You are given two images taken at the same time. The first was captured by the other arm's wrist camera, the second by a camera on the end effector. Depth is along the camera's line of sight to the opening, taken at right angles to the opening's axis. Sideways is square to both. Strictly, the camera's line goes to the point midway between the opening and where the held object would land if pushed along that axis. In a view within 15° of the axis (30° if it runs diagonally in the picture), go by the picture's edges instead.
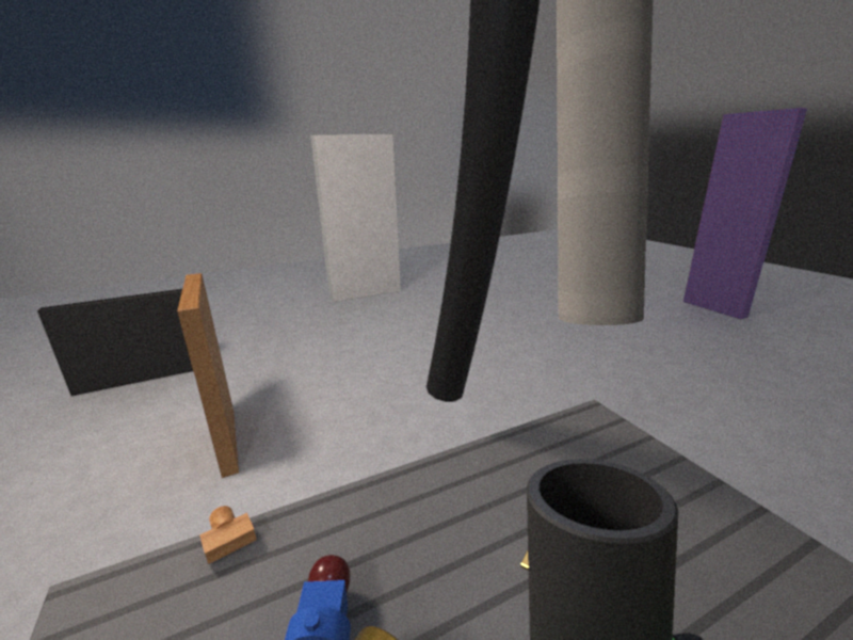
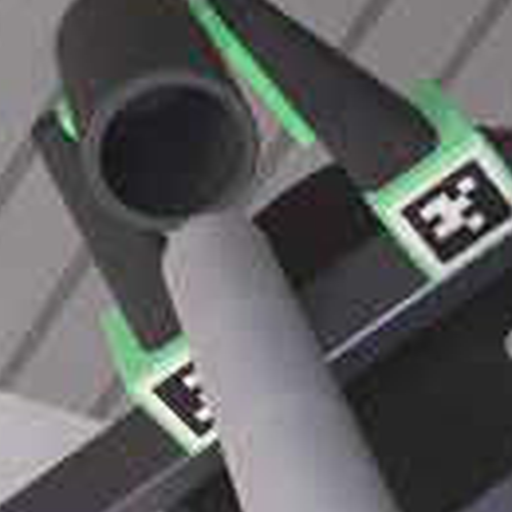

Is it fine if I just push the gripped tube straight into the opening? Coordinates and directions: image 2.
Yes. It's lined up and straight, so push it straight in.
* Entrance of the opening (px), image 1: (597, 492)
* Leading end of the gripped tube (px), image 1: (599, 317)
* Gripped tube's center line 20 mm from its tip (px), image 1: (601, 159)
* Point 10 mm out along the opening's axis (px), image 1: (598, 426)
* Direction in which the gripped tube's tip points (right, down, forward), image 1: [0.06, 0.98, 0.17]
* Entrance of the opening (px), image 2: (172, 152)
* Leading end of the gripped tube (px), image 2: (216, 261)
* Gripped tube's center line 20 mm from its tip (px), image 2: (264, 376)
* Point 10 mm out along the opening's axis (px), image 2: (188, 191)
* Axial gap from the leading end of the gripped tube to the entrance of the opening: 25 mm
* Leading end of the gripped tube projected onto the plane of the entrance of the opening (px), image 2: (172, 152)
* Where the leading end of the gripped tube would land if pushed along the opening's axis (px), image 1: (597, 492)
